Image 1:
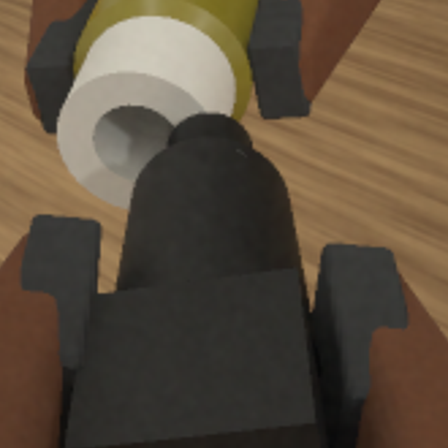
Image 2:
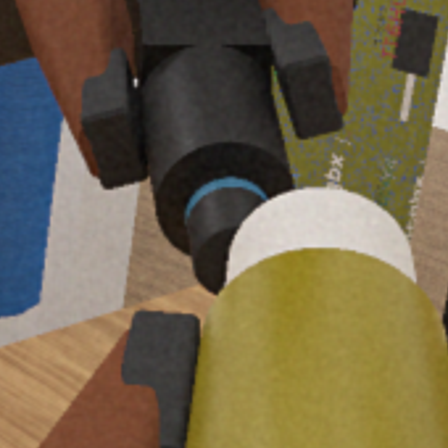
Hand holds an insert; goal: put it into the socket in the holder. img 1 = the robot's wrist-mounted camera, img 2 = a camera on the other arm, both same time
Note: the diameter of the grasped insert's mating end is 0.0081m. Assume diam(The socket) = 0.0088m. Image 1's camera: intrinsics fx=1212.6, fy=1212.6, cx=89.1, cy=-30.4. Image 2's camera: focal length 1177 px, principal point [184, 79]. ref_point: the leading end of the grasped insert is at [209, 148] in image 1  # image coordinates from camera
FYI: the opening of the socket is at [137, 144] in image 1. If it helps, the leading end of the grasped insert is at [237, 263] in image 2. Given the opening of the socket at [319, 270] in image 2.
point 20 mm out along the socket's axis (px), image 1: [88, 280]
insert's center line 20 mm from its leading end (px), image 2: [216, 155]
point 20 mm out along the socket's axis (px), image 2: [317, 169]
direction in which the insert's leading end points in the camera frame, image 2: [0.07, 0.42, -0.90]
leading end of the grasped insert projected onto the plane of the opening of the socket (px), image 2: [237, 268]
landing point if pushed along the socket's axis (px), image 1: [211, 143]
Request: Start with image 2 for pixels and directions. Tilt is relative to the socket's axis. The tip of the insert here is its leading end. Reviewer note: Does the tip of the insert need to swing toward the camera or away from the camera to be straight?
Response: The tip needs to swing 3° toward the camera.
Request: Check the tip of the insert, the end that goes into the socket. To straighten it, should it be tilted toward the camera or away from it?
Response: Toward the camera
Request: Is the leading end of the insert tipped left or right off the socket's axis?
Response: right
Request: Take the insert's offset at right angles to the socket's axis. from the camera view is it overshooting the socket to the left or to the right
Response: to the left
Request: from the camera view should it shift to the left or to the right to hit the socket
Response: to the right
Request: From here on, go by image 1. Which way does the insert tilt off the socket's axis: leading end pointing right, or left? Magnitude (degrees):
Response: 7° left
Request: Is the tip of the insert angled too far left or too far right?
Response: Too far left
